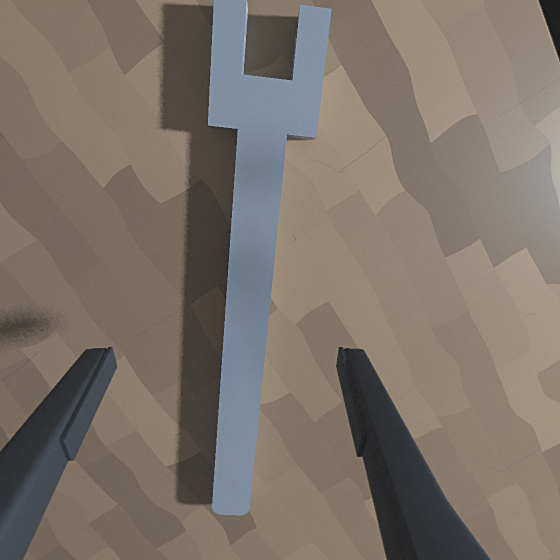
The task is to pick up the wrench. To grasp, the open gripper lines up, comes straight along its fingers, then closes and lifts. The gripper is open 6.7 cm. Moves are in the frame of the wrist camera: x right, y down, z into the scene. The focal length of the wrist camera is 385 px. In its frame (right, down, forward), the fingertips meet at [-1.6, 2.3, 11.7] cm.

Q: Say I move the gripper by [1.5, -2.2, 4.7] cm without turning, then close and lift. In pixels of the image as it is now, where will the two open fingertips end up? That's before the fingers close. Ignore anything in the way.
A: [197, 283] and [355, 284]

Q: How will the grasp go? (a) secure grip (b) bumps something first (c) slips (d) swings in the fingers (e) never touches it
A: e

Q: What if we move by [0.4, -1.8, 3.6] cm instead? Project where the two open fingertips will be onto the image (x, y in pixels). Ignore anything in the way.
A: [164, 292] and [333, 293]

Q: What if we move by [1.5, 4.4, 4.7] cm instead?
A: [198, 438] and [355, 436]

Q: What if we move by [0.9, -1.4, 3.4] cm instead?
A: [175, 302] and [347, 303]

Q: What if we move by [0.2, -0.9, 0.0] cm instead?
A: [123, 326] and [344, 326]

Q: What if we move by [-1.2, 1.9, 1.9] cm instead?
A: [104, 399] and [295, 398]

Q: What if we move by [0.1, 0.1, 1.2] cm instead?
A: [132, 351] and [333, 351]

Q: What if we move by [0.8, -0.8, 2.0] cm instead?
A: [162, 323] and [350, 324]

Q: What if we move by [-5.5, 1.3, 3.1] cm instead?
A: [6, 374] and [184, 373]
